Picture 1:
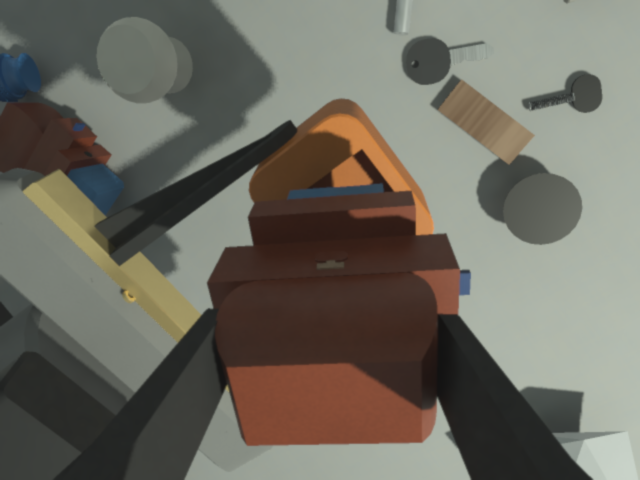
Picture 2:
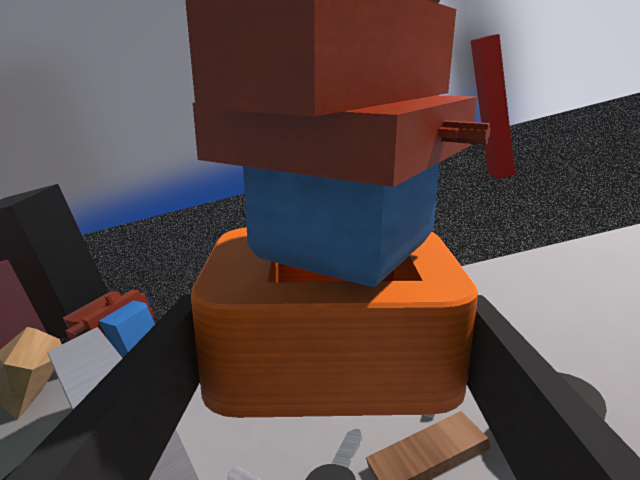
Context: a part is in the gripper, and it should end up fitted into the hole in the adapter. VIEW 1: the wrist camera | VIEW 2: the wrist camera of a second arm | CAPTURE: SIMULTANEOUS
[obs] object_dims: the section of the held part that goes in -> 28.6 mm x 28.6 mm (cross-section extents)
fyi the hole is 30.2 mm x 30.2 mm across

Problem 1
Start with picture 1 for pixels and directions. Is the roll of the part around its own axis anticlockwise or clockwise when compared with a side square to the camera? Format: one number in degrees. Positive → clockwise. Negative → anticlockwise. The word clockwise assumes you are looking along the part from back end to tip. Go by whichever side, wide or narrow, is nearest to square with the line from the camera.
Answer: -8.5
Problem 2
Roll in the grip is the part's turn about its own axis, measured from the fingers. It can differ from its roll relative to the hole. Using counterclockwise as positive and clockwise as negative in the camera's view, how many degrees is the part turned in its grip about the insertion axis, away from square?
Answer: +6.4°
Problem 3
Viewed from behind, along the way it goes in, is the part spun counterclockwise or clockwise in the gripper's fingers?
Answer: counterclockwise
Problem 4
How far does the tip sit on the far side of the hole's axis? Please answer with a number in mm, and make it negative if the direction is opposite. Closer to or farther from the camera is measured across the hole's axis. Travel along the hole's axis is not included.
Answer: 3.6
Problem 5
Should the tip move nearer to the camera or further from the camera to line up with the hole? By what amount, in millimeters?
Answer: Nearer, 3.6 mm
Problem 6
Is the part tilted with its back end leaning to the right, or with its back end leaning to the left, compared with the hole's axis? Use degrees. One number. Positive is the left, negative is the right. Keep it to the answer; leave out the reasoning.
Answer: 0.3
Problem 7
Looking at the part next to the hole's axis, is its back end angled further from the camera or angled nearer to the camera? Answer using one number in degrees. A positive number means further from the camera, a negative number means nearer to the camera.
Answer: 0.5
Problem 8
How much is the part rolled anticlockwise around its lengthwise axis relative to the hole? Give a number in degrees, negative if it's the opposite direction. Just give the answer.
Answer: -32.2
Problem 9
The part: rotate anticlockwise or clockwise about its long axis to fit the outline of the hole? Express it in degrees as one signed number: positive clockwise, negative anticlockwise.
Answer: -32.2
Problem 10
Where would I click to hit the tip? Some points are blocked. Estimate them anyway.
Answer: [340, 224]
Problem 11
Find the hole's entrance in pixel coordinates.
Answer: [351, 211]
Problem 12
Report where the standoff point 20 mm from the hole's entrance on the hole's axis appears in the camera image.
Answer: [351, 239]
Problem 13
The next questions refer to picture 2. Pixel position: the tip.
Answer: [344, 250]
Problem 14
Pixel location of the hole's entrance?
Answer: [340, 252]
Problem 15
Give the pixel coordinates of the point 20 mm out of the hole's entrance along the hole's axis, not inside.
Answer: [341, 163]
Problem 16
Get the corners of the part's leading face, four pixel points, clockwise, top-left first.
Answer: [258, 258], [323, 223], [423, 242], [374, 287]
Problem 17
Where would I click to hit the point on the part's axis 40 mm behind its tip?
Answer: [348, 46]
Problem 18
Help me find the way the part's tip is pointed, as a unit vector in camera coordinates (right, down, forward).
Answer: [0.00, 0.94, 0.35]
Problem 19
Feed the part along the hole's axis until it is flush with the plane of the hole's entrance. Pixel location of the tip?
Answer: [344, 261]
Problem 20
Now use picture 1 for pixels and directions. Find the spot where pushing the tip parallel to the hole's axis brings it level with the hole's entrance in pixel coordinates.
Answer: [340, 220]
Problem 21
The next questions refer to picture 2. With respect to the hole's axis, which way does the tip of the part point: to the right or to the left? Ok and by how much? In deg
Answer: Left, 0.2°
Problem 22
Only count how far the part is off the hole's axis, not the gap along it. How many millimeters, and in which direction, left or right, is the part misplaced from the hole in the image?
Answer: 0.9 mm, right
